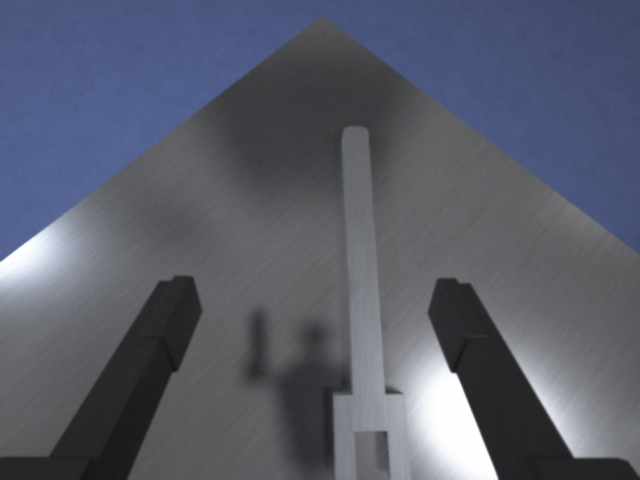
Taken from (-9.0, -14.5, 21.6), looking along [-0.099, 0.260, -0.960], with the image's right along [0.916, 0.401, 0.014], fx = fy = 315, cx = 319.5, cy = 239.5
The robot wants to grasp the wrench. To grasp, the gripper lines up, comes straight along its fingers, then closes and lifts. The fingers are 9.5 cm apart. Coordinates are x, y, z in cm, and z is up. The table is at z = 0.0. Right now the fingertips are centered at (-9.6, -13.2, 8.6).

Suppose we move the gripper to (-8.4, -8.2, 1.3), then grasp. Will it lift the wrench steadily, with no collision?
Yes.

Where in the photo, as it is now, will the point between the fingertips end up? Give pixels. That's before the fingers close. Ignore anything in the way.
(362, 244)

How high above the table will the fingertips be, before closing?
1.3 cm

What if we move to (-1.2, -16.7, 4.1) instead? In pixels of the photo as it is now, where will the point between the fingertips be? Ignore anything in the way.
(444, 440)

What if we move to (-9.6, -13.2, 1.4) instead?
(315, 307)

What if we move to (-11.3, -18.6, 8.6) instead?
(213, 411)

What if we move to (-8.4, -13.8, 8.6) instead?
(336, 319)
